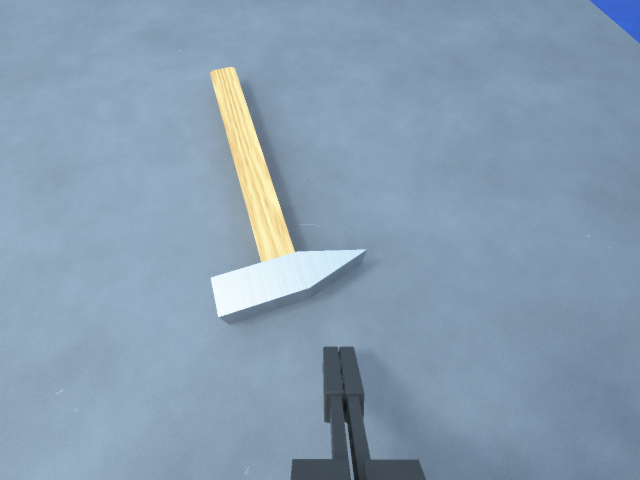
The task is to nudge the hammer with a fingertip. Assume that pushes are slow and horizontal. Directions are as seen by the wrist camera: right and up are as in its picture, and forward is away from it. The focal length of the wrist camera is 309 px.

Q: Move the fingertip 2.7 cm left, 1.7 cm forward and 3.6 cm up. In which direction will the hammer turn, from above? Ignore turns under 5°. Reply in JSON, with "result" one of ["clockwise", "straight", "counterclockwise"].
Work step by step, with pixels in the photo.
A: The push goes from [338, 358] to [285, 276].
In the photo, it goes mostly up.
The center of mass is at [276, 265].
The push's line passes through the center of mass.
Pushing up, through the center of mass, slides it with almost no turn.
Answer: {"result": "straight"}

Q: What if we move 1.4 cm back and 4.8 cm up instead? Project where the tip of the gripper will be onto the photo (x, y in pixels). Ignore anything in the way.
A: [340, 257]

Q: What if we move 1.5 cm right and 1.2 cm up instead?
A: [370, 333]

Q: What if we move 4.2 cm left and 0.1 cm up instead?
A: [248, 356]
